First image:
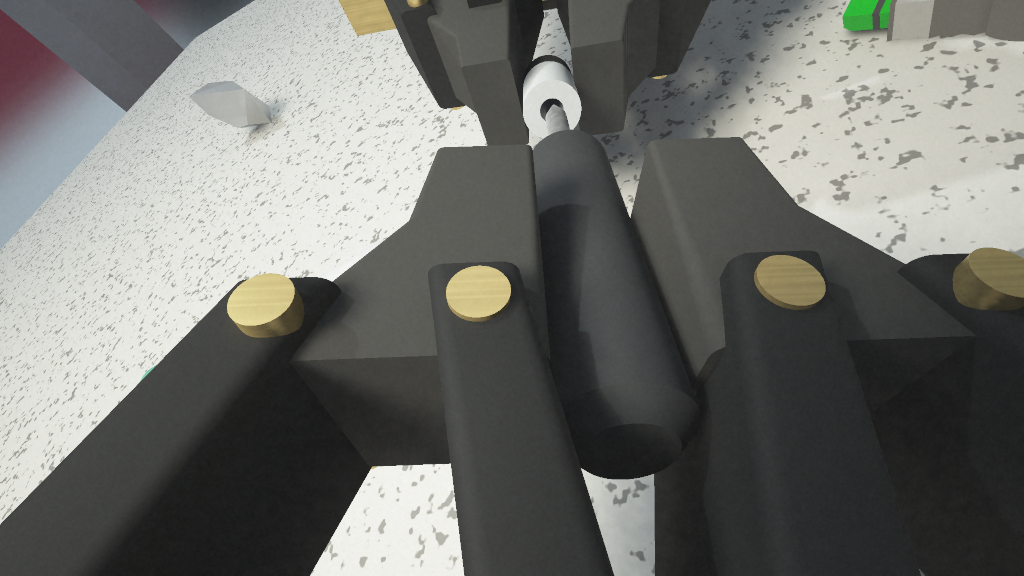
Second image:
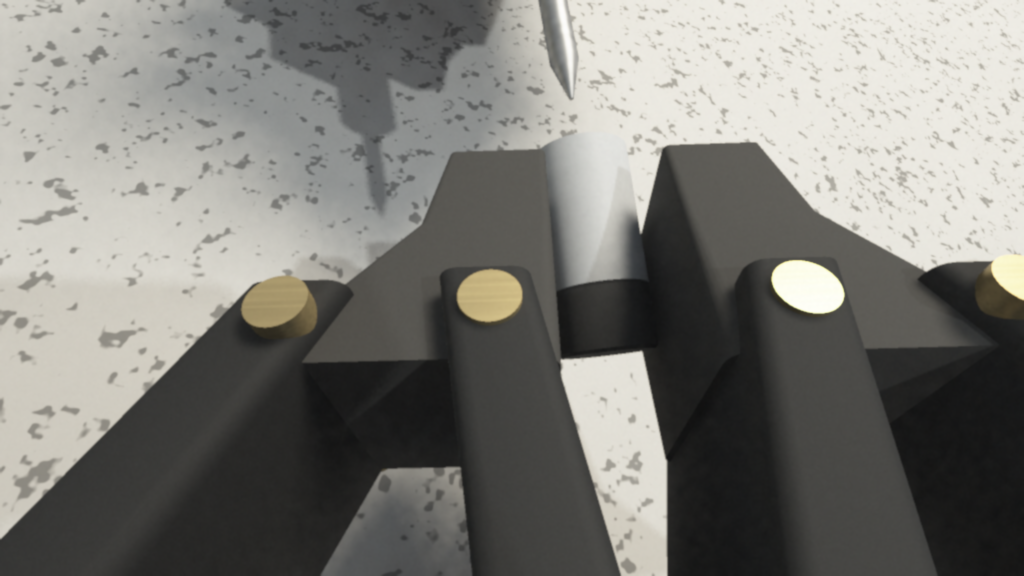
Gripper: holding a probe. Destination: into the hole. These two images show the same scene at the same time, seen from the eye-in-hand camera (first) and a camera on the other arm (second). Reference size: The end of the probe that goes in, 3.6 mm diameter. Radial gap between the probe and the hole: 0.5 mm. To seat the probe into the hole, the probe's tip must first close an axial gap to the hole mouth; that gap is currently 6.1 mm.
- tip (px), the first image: (553, 105)
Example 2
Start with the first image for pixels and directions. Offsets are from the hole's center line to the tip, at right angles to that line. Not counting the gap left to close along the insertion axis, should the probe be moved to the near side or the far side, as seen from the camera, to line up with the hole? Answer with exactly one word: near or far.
far
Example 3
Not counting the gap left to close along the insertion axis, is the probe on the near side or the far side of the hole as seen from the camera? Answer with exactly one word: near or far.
near
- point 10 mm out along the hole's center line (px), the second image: (568, 82)
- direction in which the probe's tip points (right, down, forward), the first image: [-0.02, -0.65, 0.76]
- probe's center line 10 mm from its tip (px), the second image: (558, 31)
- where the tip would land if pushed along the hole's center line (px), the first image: (552, 96)
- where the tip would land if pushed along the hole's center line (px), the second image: (578, 146)
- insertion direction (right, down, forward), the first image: [0.02, -0.58, 0.81]
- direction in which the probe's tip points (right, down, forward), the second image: [0.13, 0.95, -0.29]
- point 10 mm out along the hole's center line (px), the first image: (554, 126)
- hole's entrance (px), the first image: (552, 110)
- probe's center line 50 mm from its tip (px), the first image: (592, 282)
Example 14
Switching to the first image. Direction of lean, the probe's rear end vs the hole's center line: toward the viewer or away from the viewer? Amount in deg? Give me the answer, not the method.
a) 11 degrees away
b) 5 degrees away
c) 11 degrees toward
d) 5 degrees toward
b
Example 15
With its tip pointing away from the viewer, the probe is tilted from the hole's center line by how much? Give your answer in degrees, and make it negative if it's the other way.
-5
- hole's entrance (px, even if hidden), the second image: (578, 155)
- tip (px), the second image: (571, 98)
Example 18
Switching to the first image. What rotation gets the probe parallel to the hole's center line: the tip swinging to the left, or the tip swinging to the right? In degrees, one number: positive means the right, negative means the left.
1
